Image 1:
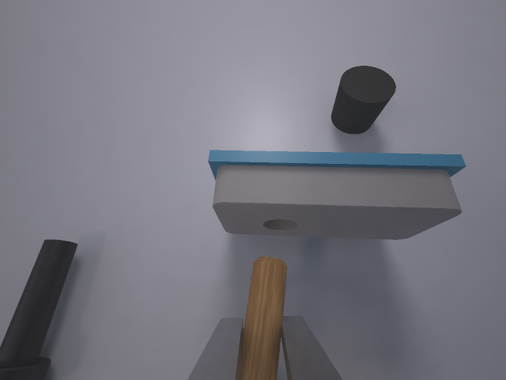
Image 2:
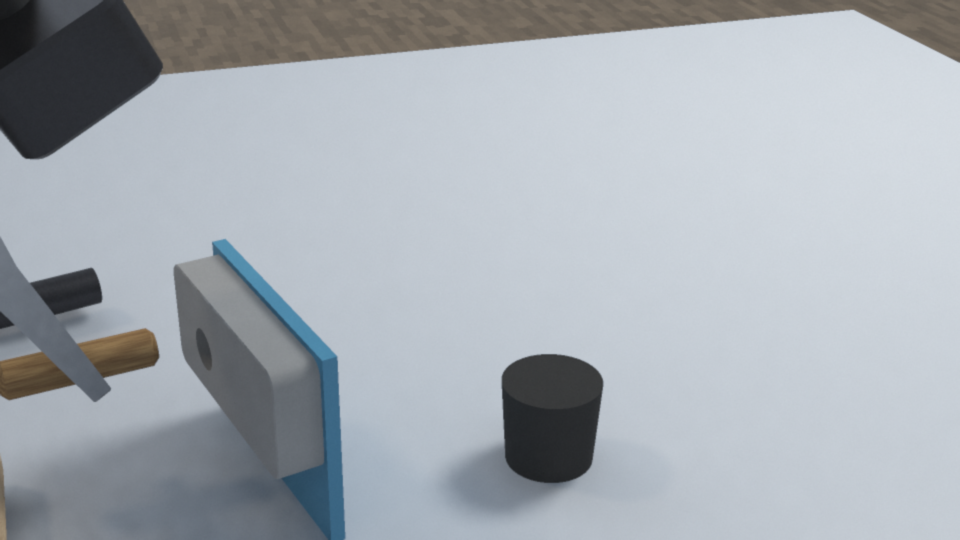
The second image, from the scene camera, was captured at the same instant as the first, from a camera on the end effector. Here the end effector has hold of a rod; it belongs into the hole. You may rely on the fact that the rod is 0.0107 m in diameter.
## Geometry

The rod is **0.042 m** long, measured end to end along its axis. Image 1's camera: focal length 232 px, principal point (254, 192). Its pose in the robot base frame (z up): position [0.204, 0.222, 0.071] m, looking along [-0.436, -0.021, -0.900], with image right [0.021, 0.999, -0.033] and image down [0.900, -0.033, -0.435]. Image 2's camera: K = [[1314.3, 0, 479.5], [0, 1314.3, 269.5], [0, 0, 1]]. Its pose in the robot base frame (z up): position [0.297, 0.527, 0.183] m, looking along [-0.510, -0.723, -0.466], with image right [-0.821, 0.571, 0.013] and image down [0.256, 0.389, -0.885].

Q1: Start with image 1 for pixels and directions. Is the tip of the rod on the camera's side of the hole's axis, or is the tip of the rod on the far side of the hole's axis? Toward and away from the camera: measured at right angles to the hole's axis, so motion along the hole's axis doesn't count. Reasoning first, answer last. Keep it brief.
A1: Image 1: tip at (271, 258), hole at (280, 225)
Image 2: tip at (156, 345), hole at (203, 349)
Let g be the gap along the axis, d the offset away from image 1's camera, and s the offset to the right in image 1
s ≈ -2.9 mm
In image 1 it looks 10.6 mm out along the axis: 0.95 g + 0.31 d + 0.01 s = 10.6
In image 2 it looks -4.4 mm across the axis (down is positive): 0.87 d + 0.49 s = -4.4
Solving: g = 12.3 mm, d = -3.4 mm
Answer: camera's side
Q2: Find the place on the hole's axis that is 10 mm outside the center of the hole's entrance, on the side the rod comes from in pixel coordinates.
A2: (280, 254)
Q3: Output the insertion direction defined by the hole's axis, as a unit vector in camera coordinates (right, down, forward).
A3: [0.05, -0.90, 0.43]
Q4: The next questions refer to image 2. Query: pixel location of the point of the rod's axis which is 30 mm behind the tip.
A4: (43, 371)
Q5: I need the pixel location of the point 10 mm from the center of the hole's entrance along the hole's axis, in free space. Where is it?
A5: (169, 358)
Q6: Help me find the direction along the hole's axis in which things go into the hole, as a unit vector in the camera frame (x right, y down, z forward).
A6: [0.86, -0.23, 0.46]
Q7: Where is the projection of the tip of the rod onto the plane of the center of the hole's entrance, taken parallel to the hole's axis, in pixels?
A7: (198, 334)
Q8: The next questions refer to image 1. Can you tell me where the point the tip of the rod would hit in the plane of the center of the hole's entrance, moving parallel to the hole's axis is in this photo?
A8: (271, 221)
